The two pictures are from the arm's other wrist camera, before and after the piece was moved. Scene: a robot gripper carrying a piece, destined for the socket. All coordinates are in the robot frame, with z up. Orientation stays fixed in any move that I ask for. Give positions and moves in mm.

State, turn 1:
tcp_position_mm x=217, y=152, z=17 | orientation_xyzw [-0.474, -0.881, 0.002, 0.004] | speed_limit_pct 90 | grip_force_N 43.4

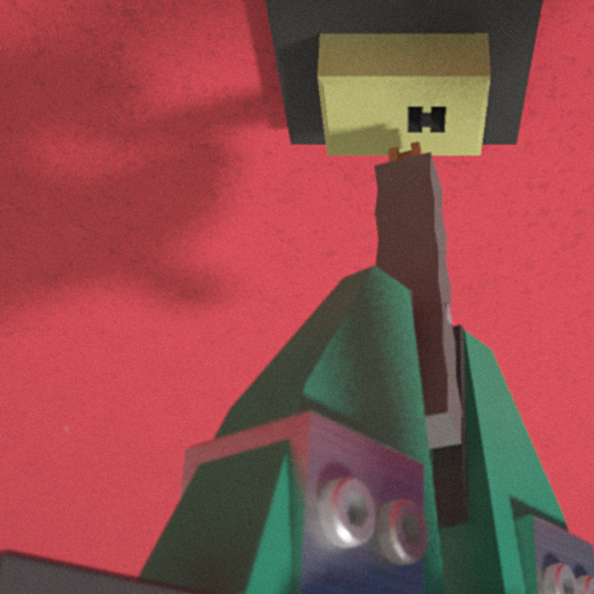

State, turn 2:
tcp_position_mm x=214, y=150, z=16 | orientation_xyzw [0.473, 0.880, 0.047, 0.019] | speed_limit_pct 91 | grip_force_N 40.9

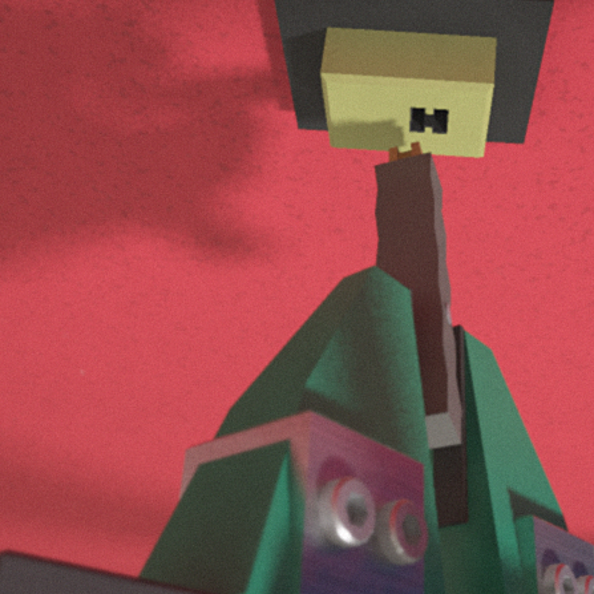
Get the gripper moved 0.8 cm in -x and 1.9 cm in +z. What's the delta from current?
x=-8, y=0, z=19
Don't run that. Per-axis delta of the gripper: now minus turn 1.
x=-3, y=-2, z=-1
